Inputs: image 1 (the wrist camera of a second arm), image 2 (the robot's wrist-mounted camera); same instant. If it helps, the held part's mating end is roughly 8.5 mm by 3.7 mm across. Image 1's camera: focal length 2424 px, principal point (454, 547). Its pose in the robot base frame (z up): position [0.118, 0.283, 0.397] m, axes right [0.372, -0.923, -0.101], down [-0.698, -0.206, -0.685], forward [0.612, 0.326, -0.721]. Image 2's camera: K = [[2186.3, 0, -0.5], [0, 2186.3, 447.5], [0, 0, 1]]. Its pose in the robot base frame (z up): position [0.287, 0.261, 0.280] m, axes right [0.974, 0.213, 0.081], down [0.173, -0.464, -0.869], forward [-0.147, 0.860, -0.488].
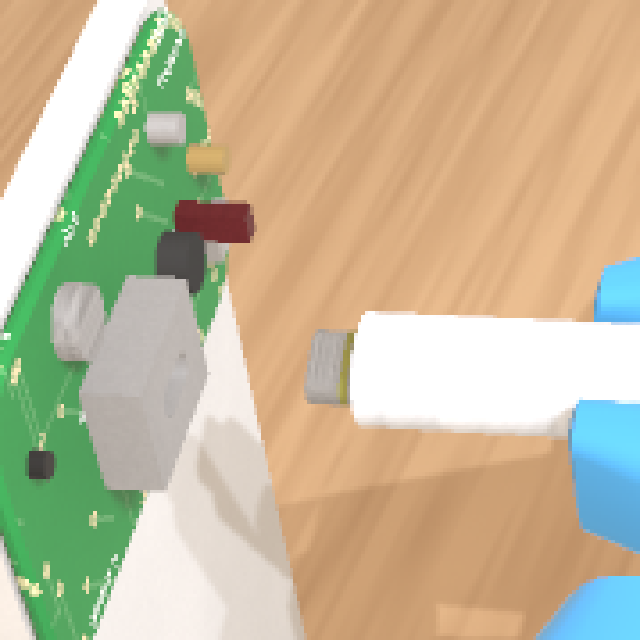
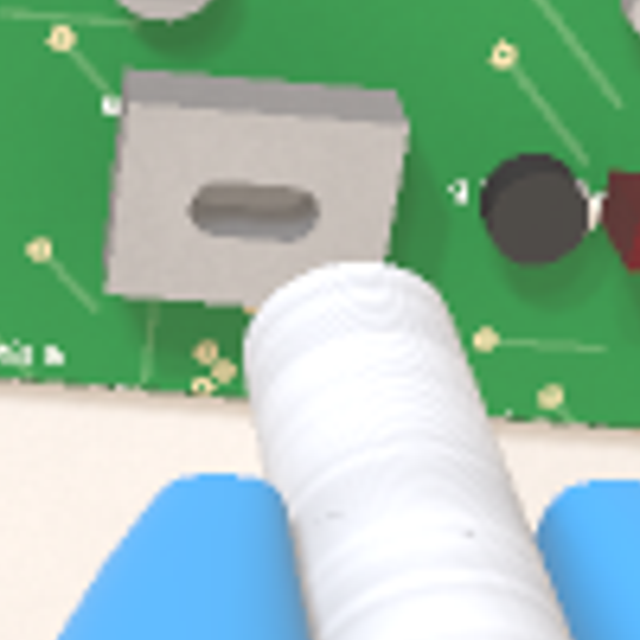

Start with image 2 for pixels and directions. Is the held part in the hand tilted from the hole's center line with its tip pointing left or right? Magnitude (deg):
0 deg
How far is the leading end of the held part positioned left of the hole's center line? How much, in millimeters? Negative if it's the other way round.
-4
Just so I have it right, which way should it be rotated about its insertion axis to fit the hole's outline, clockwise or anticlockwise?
Clockwise
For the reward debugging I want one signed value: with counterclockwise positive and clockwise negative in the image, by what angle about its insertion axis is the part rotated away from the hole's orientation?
21°
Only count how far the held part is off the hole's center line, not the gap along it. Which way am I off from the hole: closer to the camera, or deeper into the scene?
Deeper into the scene.
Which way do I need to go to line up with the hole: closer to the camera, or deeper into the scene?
Closer to the camera.
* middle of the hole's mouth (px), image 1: (175, 384)
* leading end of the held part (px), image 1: (312, 366)
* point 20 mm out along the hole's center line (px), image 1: (355, 394)
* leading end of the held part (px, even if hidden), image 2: (335, 306)
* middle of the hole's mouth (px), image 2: (254, 212)
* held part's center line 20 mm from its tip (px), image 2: (379, 465)
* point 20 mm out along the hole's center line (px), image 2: (283, 343)
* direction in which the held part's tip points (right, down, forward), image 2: [0.01, -0.49, 0.87]
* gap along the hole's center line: 14 mm
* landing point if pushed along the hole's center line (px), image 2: (310, 214)
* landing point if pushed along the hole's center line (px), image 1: (184, 359)
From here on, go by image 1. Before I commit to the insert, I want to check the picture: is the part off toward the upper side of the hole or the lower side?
It's off toward the upper side in the picture.
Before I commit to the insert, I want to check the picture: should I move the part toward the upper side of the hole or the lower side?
Move it toward the lower side in the picture.
